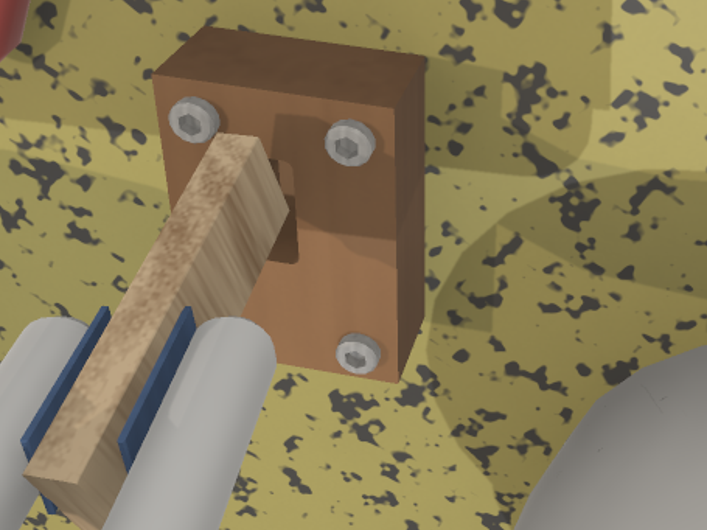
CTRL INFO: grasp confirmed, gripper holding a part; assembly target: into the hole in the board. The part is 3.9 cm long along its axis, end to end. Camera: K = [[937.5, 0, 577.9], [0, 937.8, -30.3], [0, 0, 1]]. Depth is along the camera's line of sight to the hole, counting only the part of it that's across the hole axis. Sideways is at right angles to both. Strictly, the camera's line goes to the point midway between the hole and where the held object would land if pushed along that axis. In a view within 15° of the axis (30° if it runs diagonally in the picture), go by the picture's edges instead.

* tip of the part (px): (254, 173)
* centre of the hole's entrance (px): (268, 211)
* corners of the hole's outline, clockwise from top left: (235, 153), (292, 162), (299, 265), (246, 257)
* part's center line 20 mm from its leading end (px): (177, 323)
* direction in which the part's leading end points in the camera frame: [0.16, -0.65, 0.74]
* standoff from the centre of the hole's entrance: 3.8 mm
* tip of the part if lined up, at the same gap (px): (255, 230)
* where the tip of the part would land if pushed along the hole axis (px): (267, 155)
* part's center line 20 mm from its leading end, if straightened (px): (168, 288)

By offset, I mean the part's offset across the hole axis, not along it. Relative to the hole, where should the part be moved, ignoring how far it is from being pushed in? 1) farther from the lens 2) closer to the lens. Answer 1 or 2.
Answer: 1

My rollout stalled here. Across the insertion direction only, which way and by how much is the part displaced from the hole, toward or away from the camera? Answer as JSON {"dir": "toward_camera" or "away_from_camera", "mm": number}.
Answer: {"dir": "toward_camera", "mm": 8.0}

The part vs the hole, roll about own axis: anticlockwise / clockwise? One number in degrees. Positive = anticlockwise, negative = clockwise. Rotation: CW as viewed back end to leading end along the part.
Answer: 4

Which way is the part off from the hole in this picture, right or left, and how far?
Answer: Left, 4.3 mm

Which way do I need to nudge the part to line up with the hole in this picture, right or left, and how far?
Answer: Right, 4.3 mm

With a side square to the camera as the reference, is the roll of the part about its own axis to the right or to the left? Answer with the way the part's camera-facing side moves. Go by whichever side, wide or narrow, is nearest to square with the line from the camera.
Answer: left

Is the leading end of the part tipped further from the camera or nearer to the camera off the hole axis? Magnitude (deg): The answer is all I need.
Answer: nearer, 15 degrees
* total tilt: 17 degrees
